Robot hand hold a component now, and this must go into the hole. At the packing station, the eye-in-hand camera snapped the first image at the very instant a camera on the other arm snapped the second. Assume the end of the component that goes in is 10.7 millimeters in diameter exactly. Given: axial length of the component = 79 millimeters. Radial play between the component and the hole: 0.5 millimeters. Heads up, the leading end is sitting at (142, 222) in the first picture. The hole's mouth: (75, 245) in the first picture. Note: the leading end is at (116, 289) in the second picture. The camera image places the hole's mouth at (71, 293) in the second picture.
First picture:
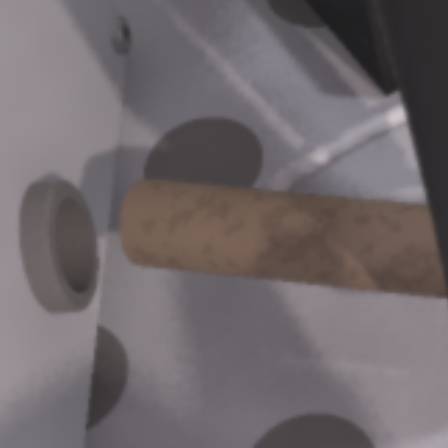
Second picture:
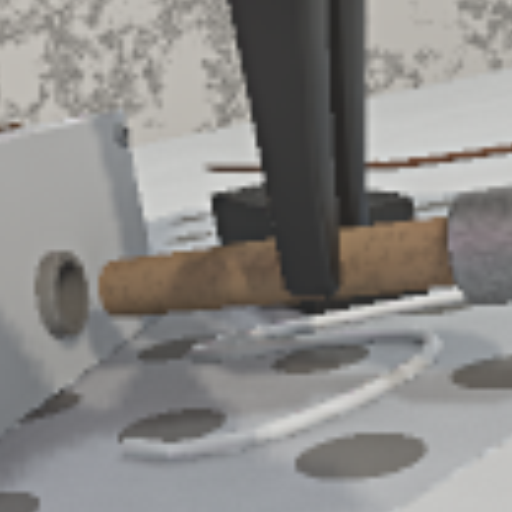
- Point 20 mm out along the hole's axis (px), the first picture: (240, 229)
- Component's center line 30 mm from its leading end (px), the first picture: (378, 245)
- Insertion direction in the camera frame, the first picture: [-1.00, 0.09, 0.03]
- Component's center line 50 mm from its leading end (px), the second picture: (365, 260)
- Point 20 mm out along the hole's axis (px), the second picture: (173, 281)
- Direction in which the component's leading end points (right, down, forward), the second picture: [-0.78, 0.14, 0.61]
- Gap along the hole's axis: 7.6 mm
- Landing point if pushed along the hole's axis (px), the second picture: (79, 293)
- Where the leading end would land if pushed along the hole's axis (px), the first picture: (80, 227)

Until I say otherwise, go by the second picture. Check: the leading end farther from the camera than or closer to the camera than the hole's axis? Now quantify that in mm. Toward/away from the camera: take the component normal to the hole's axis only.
Farther, 3.2 mm

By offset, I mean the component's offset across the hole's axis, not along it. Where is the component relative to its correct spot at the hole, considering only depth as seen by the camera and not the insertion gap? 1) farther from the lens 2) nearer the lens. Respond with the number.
1

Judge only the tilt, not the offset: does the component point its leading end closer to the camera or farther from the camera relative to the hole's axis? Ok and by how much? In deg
Farther, 15 degrees

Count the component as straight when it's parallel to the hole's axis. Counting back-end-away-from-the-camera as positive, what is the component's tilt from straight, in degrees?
-15 degrees
